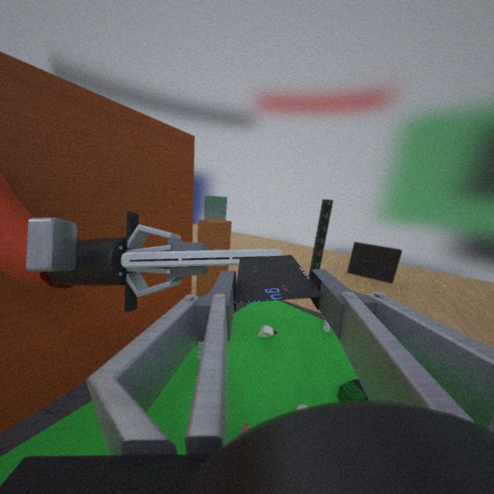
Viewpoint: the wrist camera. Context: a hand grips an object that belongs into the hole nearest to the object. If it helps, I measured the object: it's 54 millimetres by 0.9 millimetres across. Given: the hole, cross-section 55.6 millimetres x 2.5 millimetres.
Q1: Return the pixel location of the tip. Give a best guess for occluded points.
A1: x=265, y=257
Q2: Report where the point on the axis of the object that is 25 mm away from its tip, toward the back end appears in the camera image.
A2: x=268, y=265
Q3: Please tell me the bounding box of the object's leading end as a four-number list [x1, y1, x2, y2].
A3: [241, 254, 290, 259]
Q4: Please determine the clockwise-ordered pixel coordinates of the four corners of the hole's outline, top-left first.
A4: x=232, y=257, x=279, y=255, x=279, y=257, x=232, y=259
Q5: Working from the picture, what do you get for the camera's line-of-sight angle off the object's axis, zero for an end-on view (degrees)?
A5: 18
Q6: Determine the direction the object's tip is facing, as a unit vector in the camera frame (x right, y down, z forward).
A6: [0.00, -0.25, 0.97]
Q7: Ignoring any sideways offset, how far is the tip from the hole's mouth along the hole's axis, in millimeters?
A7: Unclear from nearly end-on: roughly 19 to 43 mm. A side view would settle it.
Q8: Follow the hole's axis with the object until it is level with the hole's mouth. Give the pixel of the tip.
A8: x=262, y=257
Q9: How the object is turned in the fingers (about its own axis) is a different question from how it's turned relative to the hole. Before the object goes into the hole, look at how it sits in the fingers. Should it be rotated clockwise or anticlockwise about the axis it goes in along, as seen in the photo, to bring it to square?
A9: It should be rotated clockwise.
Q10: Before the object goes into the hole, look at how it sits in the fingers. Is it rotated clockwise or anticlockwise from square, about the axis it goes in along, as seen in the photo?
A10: It's rotated anticlockwise from square.
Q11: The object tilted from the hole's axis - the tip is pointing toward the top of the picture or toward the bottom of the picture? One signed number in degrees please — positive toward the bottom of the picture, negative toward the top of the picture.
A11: -19
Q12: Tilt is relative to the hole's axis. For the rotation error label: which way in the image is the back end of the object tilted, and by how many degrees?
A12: Left, 2°
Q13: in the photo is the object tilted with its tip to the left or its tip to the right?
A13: right
